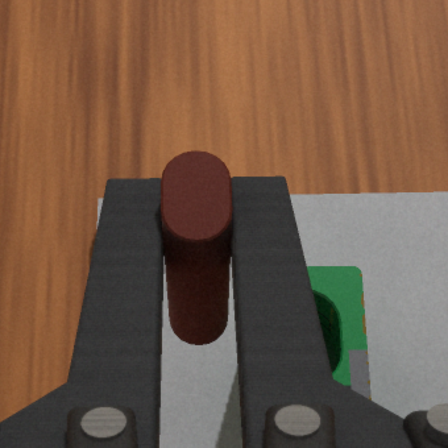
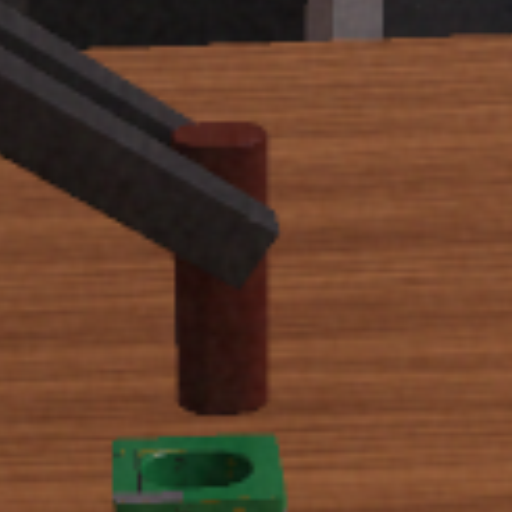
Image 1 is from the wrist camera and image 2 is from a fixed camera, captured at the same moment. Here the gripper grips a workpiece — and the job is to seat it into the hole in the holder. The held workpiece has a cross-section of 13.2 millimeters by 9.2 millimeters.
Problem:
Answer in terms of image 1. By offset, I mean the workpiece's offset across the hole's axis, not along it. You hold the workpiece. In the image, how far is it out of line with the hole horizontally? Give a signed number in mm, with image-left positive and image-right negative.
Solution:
+16.4 mm
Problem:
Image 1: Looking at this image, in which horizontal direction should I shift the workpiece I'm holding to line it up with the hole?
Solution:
To the right.
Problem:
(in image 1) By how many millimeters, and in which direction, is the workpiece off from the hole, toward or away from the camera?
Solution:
4.5 mm away from the camera
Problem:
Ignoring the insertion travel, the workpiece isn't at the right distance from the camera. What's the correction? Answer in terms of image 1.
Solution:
Bring it closer to the camera.
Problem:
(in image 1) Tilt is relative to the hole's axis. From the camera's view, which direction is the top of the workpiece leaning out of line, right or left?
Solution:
Right
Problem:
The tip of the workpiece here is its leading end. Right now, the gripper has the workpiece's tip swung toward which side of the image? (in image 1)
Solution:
Left
